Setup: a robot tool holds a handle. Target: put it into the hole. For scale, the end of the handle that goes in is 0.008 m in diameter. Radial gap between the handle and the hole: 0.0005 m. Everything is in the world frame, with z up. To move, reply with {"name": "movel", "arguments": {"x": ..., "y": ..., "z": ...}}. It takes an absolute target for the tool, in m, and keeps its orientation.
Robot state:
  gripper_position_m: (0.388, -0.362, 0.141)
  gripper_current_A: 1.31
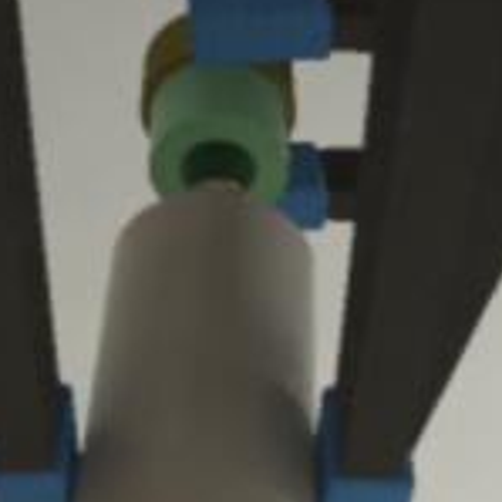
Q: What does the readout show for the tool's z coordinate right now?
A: 0.141
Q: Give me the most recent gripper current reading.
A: 1.31 A
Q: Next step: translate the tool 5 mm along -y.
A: {"name": "movel", "arguments": {"x": 0.388, "y": -0.367, "z": 0.141}}
